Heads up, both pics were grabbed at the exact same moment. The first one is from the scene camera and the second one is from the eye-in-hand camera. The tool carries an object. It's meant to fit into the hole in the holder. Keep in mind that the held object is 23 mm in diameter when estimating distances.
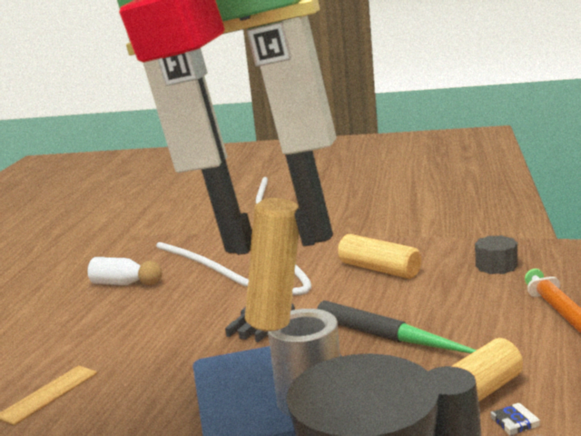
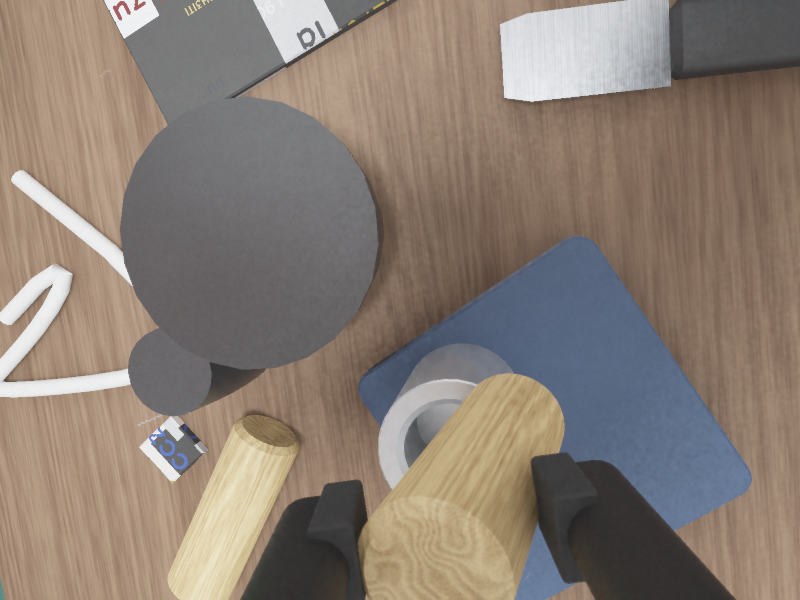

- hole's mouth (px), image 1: (302, 324)
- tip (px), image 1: (267, 322)
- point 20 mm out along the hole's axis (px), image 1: (298, 289)
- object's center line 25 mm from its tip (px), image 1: (271, 278)
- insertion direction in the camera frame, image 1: [0.10, 0.94, 0.33]
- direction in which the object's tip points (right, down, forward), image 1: [-0.10, 0.93, 0.36]
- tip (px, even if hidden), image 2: (514, 419)
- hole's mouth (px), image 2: (450, 452)
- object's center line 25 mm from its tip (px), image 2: (490, 463)
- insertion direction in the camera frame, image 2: [0.16, -0.13, 0.98]
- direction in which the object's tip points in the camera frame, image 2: [0.35, -0.17, 0.92]
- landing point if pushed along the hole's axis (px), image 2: (513, 413)
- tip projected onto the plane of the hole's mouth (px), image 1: (268, 330)

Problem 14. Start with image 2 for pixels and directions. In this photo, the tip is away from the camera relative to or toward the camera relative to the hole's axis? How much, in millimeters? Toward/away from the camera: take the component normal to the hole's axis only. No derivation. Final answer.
11.7 mm toward

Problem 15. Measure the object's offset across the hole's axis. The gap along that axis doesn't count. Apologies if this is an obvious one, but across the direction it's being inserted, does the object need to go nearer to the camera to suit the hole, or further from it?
further

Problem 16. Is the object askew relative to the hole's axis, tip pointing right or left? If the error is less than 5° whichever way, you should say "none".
right

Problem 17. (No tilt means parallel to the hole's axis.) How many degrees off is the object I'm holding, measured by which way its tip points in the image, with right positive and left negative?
11°

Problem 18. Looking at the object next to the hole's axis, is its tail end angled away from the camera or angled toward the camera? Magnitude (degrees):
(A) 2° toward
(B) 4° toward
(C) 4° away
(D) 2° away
C

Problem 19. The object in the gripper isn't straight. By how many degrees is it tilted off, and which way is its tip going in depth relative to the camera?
4°, tip toward the camera
